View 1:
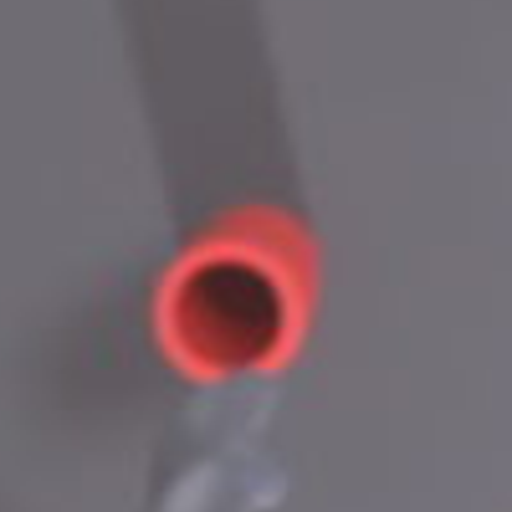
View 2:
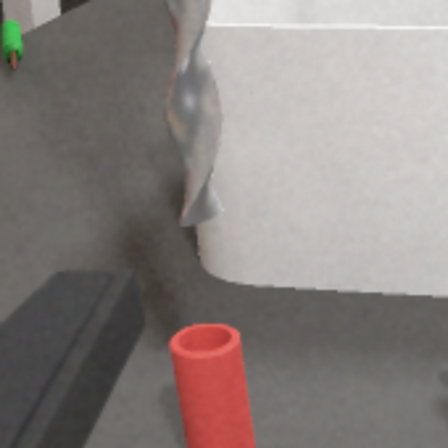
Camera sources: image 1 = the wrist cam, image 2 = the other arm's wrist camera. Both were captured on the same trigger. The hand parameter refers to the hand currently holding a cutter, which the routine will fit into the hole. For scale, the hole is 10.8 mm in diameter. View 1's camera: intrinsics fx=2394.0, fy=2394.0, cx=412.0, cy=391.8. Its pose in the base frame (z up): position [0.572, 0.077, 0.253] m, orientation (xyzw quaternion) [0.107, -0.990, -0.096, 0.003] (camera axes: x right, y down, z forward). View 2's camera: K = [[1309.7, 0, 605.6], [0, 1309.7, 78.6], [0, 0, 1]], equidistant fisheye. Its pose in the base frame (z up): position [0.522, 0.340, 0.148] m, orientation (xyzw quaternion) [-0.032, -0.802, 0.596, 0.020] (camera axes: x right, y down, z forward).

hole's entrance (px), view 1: (228, 314)
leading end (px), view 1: (231, 415)
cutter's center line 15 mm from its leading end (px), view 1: (222, 462)
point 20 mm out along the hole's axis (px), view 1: (207, 351)
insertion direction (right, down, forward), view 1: [0.01, -0.19, 0.98]
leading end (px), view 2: (200, 216)
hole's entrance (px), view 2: (204, 339)
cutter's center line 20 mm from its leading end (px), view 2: (193, 114)
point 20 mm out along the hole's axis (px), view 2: (191, 245)
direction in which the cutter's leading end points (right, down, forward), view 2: [-0.05, 0.95, 0.32]
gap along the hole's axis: 27 mm
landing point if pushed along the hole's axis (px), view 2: (218, 347)
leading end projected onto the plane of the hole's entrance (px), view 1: (256, 357)

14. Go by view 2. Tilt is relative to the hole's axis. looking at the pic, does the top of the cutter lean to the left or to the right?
right

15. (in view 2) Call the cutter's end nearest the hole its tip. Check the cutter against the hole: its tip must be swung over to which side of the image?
Right

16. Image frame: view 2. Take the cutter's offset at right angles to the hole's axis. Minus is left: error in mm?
2 mm

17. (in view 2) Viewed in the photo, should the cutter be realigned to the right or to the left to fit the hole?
Left

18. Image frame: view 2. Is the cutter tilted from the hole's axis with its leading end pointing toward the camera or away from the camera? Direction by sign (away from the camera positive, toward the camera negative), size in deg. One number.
3

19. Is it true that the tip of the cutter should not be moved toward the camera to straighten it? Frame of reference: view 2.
No

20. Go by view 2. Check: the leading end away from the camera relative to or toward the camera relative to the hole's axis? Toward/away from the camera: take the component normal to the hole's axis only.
toward

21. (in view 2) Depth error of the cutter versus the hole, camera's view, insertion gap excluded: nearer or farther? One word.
nearer
